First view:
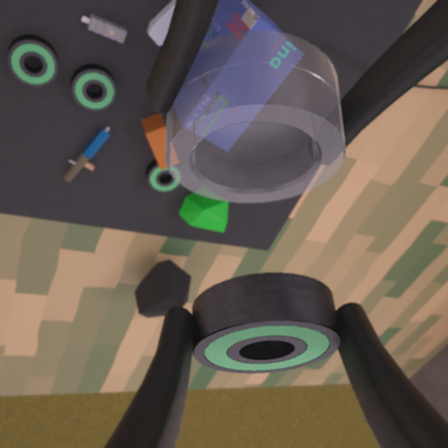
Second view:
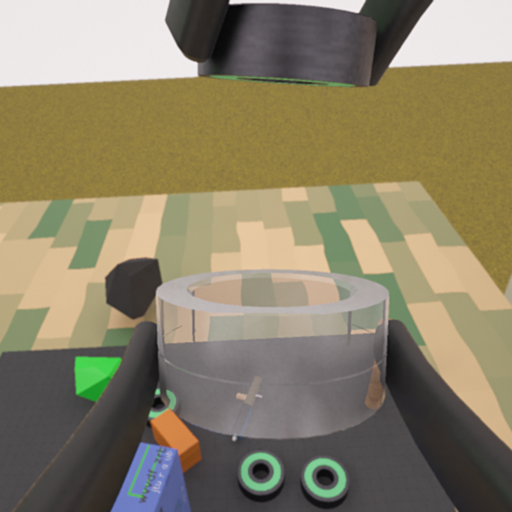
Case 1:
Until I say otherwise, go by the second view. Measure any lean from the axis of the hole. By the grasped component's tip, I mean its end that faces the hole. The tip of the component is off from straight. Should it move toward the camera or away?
toward
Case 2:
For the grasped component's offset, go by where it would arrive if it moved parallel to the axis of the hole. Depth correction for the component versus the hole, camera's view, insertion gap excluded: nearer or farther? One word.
farther
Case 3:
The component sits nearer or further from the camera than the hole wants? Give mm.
Nearer, 3.2 mm.
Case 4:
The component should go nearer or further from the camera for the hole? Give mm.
Further, 3.2 mm.
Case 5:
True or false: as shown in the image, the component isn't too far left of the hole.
True
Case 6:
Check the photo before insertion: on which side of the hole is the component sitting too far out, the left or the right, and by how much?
The right, 2.2 mm
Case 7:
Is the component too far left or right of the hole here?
right
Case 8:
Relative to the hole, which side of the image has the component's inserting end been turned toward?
Left
